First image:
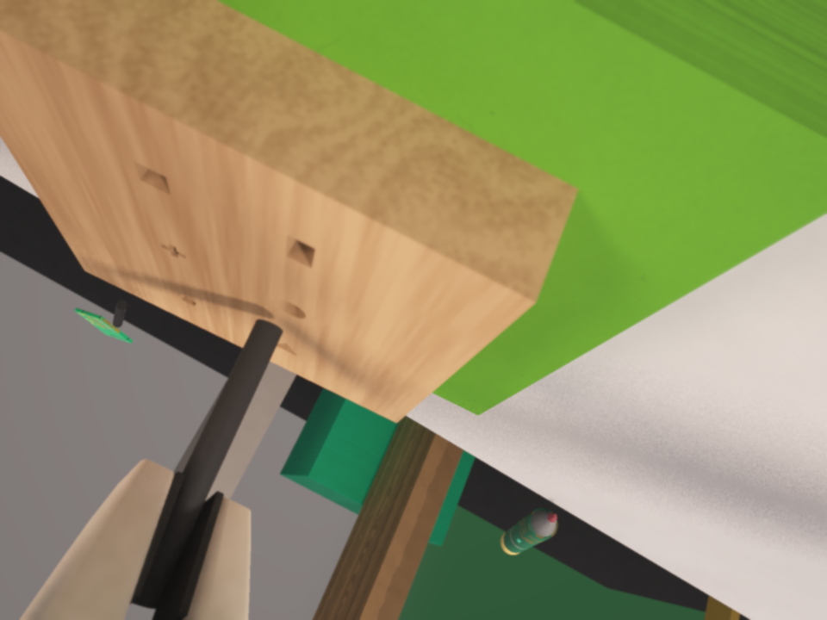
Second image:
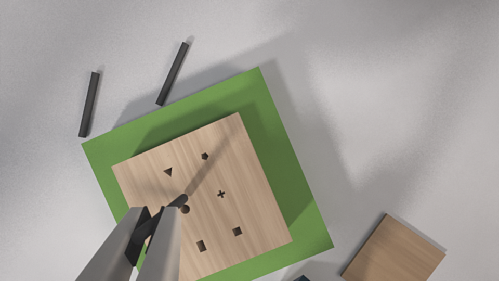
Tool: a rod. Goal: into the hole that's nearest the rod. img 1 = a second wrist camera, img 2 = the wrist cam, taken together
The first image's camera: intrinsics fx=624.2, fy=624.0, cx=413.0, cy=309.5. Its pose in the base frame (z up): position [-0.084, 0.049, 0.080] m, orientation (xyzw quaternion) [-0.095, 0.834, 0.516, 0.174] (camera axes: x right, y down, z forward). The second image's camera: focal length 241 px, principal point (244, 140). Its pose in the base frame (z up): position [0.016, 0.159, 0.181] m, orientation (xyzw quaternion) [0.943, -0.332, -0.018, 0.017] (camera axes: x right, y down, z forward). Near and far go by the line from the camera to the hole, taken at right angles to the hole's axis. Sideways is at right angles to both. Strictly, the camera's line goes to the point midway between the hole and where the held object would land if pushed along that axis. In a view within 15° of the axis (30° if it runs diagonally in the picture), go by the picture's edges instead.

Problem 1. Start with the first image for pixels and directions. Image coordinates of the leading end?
(269, 326)
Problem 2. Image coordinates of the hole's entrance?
(291, 309)
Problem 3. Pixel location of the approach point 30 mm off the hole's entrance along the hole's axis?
(202, 466)
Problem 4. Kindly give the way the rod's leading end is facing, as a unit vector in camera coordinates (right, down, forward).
[0.32, -0.86, 0.39]
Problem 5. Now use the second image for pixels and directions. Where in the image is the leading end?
(183, 198)
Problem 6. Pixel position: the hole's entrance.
(185, 209)
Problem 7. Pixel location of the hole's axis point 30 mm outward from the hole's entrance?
(167, 230)
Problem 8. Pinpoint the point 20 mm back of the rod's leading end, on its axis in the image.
(169, 210)
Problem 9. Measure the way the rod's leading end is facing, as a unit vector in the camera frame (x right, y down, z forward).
[0.10, -0.06, 0.99]
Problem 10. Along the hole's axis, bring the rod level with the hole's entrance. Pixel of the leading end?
(184, 197)
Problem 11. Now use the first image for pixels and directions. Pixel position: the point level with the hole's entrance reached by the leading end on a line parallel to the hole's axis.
(276, 315)
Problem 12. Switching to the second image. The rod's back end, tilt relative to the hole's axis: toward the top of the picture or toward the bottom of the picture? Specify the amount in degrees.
Down, 1°
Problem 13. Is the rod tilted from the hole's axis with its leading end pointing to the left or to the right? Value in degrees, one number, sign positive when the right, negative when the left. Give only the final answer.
4
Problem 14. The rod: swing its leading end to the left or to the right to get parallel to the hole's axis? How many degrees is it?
Left, 4°
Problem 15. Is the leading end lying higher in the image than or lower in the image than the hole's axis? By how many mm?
Higher, 7 mm
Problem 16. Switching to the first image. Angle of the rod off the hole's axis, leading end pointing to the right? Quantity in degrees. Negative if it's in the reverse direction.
-4
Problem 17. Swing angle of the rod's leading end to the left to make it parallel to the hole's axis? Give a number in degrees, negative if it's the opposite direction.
-4
